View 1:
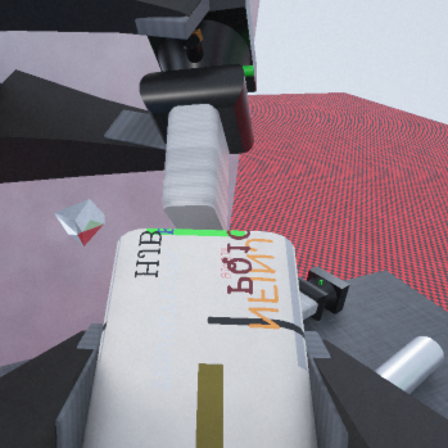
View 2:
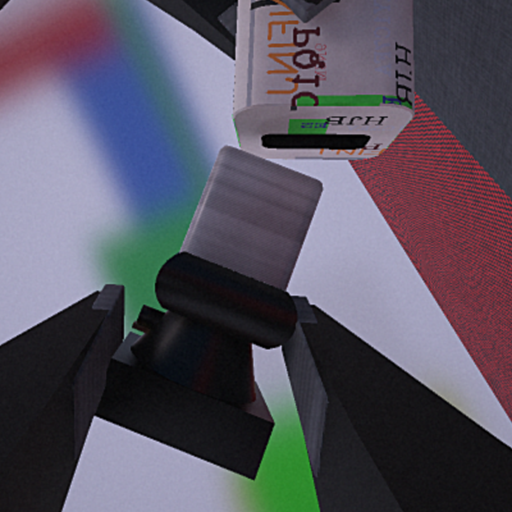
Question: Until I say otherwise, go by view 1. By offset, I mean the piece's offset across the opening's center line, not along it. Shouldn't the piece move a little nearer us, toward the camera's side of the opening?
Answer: No
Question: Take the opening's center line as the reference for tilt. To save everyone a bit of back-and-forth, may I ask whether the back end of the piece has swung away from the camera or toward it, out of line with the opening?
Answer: Toward
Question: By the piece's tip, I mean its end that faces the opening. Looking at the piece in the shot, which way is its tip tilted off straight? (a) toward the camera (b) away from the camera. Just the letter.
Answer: b
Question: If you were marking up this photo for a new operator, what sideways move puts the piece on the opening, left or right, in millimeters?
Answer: Right, 6.1 mm
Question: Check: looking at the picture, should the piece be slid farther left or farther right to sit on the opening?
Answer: Farther right
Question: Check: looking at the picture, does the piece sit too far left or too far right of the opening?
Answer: Too far left
